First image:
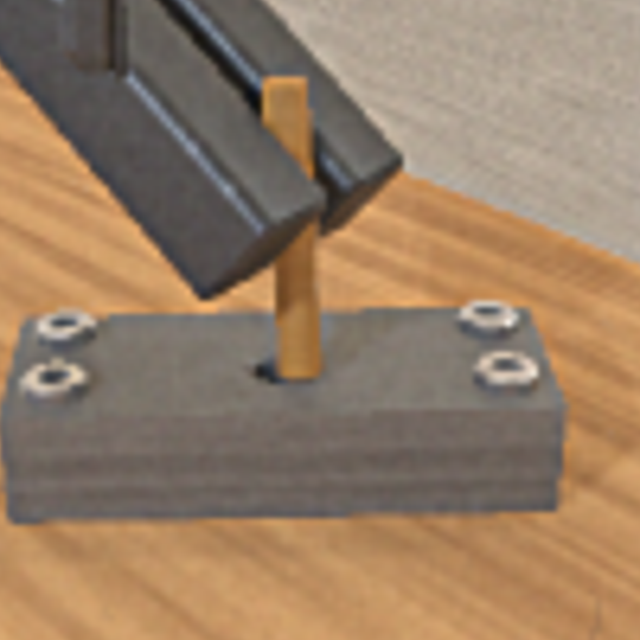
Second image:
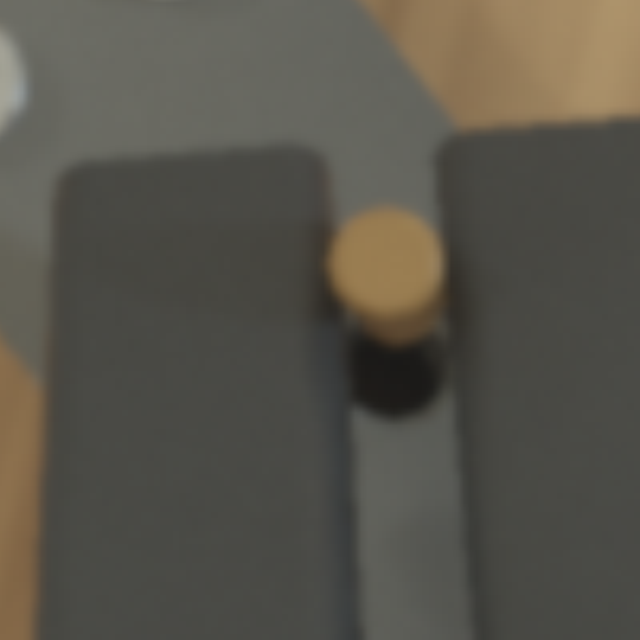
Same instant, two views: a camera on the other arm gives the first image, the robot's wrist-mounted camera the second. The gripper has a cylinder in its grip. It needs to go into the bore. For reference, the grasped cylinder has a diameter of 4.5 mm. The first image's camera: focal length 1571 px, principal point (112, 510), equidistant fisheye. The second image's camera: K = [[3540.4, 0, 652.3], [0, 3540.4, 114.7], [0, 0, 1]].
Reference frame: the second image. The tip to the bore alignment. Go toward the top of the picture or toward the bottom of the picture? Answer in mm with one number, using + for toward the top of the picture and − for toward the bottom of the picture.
-3
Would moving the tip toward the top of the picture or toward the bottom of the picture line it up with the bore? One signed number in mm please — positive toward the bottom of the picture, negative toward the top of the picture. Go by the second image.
+3
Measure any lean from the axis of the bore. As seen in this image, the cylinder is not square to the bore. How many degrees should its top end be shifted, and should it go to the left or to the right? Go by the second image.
3 degrees, to the right
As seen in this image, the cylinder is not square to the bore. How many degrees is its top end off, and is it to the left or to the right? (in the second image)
3 degrees, to the left
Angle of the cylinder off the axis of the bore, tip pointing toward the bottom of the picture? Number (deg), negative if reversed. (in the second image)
-5
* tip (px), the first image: (301, 374)
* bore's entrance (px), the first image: (276, 368)
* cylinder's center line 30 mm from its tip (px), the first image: (284, 87)
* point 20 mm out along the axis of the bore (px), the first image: (273, 188)
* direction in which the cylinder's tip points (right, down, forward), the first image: [0.09, 0.89, 0.44]
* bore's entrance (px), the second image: (393, 363)
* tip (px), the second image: (398, 296)
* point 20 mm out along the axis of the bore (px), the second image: (413, 309)
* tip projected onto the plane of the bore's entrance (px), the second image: (398, 297)
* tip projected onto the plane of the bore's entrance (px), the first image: (301, 377)
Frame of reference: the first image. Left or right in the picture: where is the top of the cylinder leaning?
Left
